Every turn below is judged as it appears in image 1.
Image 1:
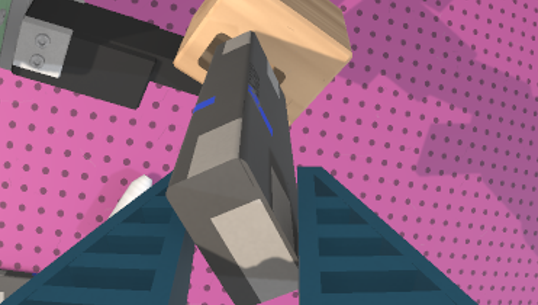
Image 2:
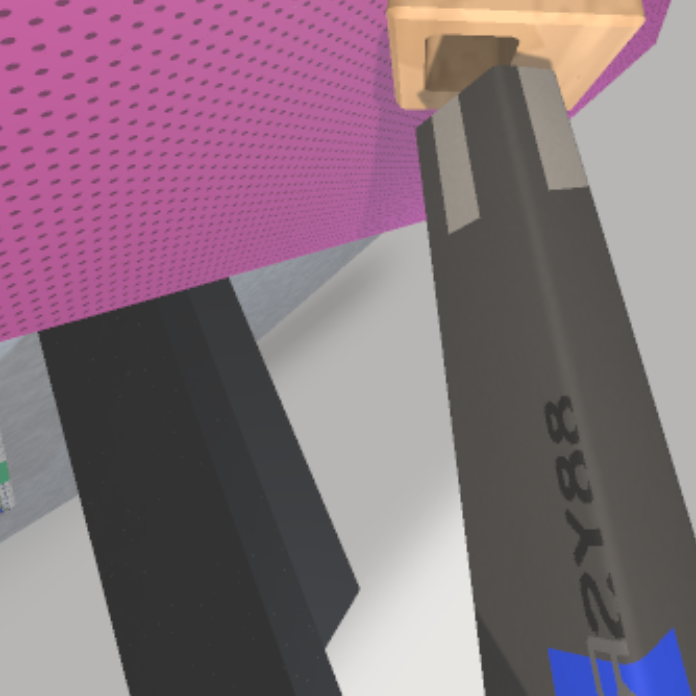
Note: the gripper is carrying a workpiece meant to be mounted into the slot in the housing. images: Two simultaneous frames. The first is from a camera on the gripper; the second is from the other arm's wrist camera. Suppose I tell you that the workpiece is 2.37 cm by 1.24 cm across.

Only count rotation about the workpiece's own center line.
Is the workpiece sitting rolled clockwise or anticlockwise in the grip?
anticlockwise

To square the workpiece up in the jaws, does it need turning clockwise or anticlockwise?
clockwise

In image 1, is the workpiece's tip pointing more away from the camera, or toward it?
away
